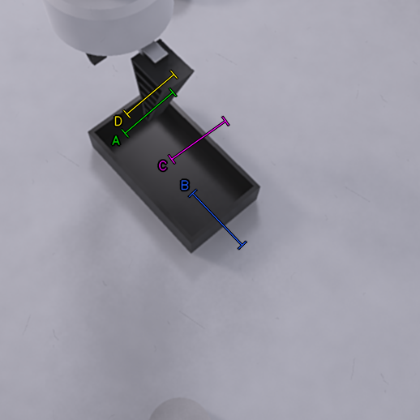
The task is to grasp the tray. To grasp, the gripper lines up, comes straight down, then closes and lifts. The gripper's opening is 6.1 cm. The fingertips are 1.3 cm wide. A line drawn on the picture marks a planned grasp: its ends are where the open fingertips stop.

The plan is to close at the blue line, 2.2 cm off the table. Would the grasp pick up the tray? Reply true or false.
true
